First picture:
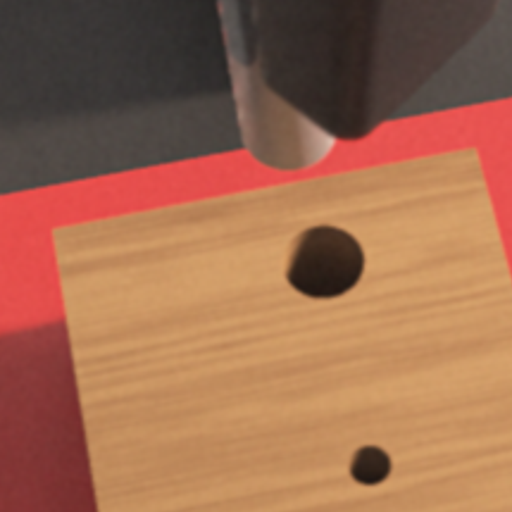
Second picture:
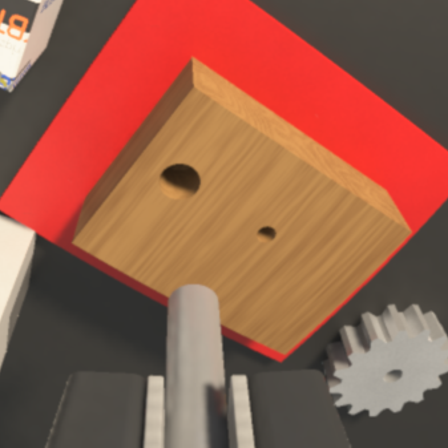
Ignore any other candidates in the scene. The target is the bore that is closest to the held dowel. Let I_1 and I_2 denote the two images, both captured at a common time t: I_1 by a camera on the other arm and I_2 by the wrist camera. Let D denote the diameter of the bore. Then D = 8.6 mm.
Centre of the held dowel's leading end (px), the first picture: [288, 130]
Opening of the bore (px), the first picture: [323, 261]
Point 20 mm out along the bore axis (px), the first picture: [312, 160]
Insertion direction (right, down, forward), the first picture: [0.00, 0.37, 0.93]
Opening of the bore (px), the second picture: [179, 181]
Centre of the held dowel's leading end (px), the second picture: [193, 303]
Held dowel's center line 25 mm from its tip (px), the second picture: [196, 426]
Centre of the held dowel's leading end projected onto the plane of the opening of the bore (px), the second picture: [190, 199]
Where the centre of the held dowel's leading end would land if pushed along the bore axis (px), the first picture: [311, 303]
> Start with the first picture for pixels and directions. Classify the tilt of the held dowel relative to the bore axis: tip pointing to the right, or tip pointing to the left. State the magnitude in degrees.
0.0°
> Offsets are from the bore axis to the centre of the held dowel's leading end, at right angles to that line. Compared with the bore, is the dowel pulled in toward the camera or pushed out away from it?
Pulled in
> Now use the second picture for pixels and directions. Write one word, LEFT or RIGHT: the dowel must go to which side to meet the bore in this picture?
LEFT
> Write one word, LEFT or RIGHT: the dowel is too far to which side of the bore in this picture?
RIGHT
